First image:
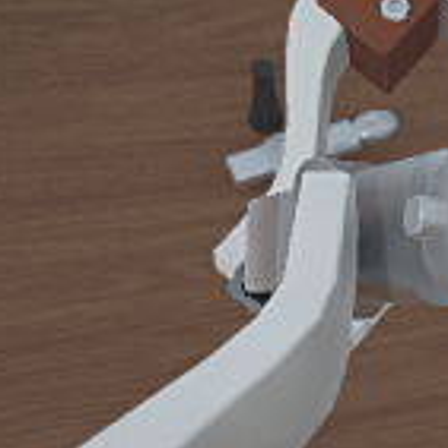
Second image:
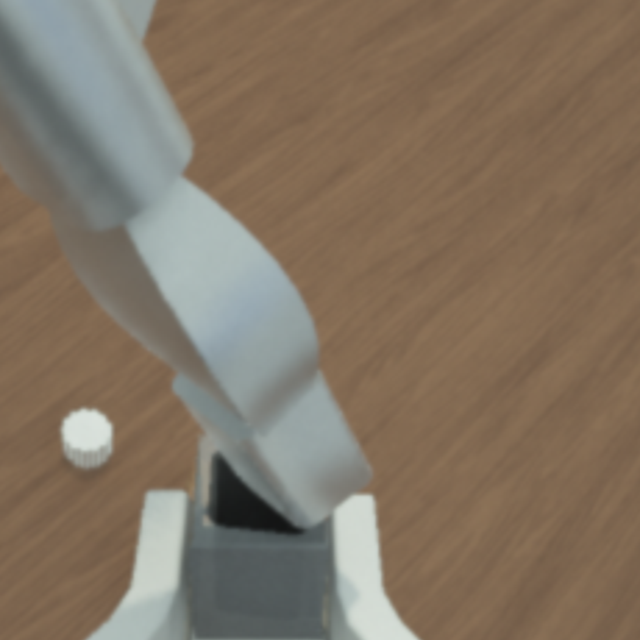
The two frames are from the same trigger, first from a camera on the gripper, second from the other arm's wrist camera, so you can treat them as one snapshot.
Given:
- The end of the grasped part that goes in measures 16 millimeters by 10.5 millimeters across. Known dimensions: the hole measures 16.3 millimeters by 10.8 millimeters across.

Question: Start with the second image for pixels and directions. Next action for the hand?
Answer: Tilt the grasped part's rear end 22.5° right and 16.9° away from the camera, pivoting on its tip. Twist it 37.2° clockwise, as seen from its rear end. Shift the grasped part 5.1 mm left and 0.9 mm away from the camera. Then slide it straight in.
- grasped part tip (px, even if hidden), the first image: (274, 246)
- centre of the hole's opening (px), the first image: (295, 271)
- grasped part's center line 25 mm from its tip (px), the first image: (325, 241)
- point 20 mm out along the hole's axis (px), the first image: (275, 262)
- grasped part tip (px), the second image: (302, 474)
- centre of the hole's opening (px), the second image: (259, 485)
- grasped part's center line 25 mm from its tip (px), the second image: (210, 332)
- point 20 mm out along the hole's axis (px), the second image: (260, 336)
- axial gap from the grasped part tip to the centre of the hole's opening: 2.6 mm
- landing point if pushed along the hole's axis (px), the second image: (301, 491)
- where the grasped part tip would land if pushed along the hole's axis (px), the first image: (277, 248)
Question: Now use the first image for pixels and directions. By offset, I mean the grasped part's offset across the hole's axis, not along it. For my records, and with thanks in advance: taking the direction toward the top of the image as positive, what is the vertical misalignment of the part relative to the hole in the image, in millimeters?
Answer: +4.0 mm
